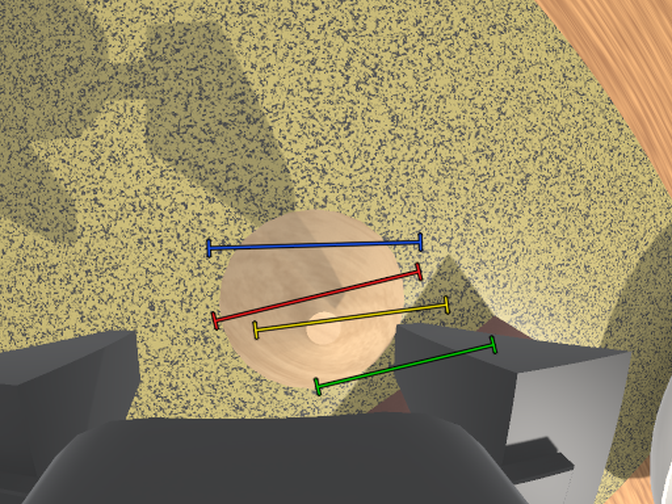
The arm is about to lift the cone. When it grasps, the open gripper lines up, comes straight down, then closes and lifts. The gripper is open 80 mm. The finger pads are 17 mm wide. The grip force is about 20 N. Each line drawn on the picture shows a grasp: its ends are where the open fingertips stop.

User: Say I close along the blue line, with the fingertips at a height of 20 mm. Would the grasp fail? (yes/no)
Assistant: yes
